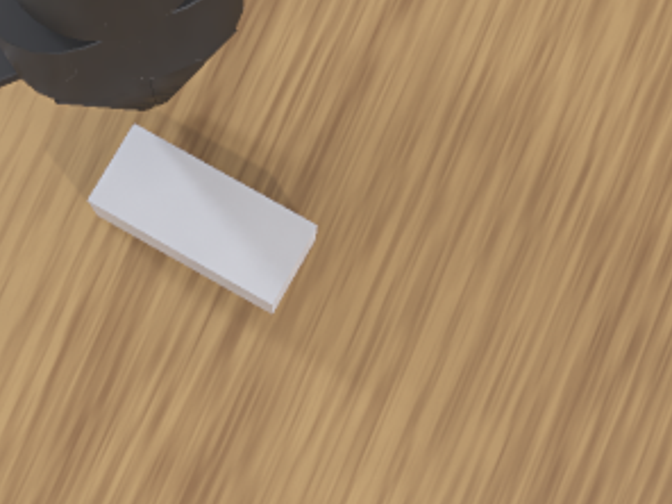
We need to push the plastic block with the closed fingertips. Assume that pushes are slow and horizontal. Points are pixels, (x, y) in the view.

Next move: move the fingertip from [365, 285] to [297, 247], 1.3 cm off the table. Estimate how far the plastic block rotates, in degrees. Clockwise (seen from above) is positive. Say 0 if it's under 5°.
0
